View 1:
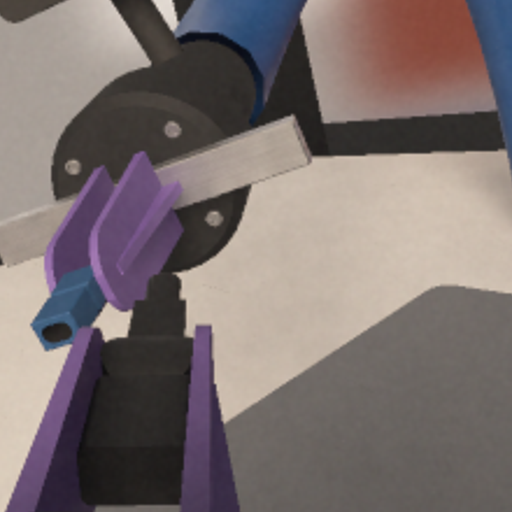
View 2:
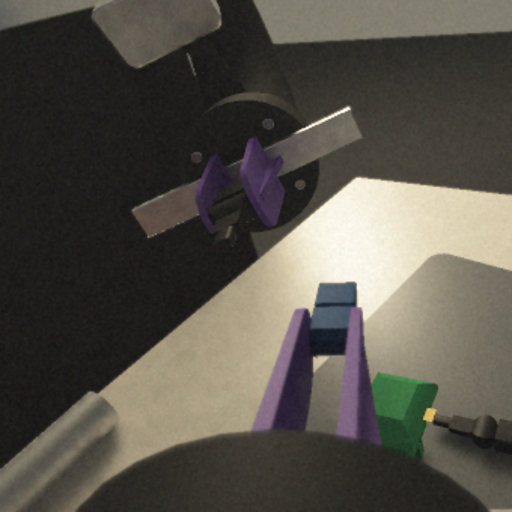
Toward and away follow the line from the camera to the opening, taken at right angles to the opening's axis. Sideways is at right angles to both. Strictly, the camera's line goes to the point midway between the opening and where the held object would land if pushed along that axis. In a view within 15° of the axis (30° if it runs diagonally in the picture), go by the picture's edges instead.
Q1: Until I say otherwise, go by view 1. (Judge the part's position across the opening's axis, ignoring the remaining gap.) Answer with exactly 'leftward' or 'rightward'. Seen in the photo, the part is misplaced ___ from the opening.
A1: rightward
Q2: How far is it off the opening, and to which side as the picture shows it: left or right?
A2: 14.4 mm to the right
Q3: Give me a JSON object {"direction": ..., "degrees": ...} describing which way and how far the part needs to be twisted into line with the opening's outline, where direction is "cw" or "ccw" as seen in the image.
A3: {"direction": "ccw", "degrees": 22.3}
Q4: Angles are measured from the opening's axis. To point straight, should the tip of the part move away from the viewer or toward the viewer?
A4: toward
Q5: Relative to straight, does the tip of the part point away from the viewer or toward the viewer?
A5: away
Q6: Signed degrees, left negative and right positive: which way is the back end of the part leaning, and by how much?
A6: +6.8°
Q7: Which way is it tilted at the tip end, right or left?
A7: left
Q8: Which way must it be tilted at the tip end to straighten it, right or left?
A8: right
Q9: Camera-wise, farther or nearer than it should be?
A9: Nearer
